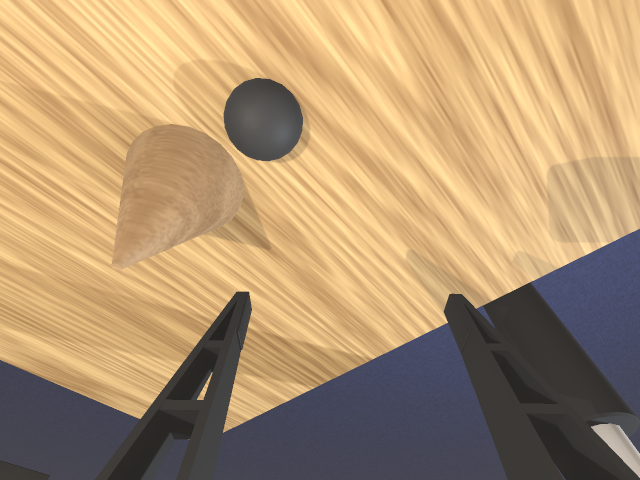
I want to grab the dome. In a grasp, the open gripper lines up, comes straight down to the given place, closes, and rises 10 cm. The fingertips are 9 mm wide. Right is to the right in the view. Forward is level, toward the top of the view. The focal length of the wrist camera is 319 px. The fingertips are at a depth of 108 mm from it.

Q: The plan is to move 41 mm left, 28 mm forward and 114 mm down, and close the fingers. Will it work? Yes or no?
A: No

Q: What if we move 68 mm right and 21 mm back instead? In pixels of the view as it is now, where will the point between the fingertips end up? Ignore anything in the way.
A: [528, 341]

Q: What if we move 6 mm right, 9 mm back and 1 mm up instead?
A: [364, 321]

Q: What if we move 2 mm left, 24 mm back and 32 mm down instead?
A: [337, 288]

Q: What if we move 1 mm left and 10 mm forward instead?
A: [348, 280]

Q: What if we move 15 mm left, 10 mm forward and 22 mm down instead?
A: [305, 241]

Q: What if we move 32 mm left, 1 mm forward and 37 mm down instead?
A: [269, 238]

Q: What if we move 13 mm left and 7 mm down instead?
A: [309, 287]

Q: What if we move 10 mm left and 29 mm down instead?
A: [319, 249]
